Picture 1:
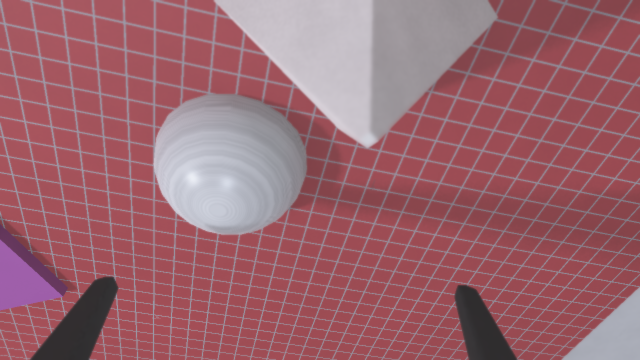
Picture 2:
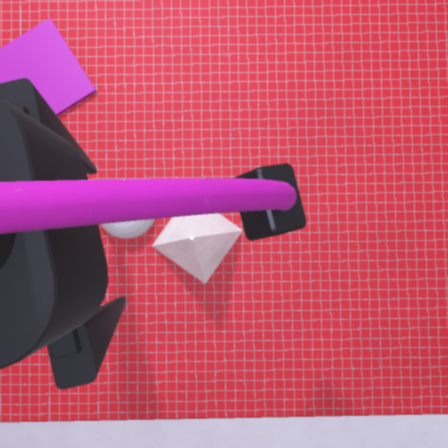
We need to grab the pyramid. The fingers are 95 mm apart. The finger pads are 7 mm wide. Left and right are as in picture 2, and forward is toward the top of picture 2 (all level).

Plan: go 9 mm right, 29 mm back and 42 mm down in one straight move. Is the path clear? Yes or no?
No
